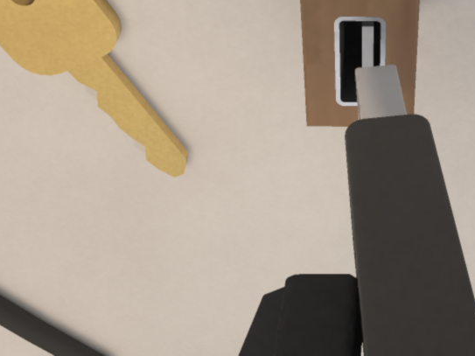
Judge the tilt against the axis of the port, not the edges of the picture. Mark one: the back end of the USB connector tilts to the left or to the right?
right

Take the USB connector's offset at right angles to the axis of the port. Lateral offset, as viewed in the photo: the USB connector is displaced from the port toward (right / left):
Right

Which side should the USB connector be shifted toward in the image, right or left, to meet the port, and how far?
Left, 2.2 mm

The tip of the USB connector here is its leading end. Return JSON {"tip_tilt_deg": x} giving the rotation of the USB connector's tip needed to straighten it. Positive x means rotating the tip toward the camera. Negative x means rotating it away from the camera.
{"tip_tilt_deg": 3.9}

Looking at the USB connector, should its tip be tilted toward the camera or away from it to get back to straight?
toward

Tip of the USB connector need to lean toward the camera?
Yes

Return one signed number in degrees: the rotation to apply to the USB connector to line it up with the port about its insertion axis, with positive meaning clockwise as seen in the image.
2.8

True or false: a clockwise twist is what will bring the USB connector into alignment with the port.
True

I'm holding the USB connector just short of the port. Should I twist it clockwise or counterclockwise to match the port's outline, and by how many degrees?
Clockwise, 2.8 degrees.
